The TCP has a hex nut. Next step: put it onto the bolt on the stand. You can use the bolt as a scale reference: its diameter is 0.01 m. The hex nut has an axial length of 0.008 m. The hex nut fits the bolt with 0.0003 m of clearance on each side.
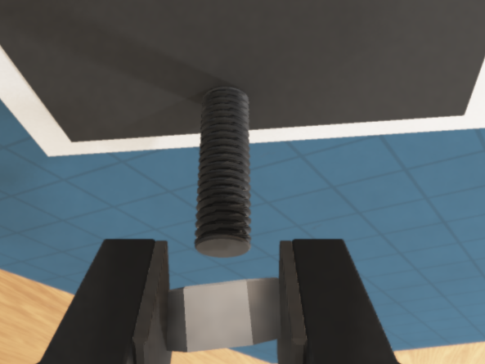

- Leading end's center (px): [221, 283]
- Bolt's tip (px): [222, 248]
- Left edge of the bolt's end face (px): [194, 248]
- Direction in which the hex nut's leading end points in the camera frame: [-0.11, -0.91, 0.41]
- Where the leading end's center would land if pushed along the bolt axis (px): [221, 242]
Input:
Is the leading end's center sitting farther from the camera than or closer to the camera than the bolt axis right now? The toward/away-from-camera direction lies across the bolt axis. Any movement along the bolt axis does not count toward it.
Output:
Closer
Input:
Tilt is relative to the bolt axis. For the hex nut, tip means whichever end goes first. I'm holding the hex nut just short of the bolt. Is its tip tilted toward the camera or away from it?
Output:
Toward the camera.
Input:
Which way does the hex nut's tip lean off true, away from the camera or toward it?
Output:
Toward
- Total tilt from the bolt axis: 16°
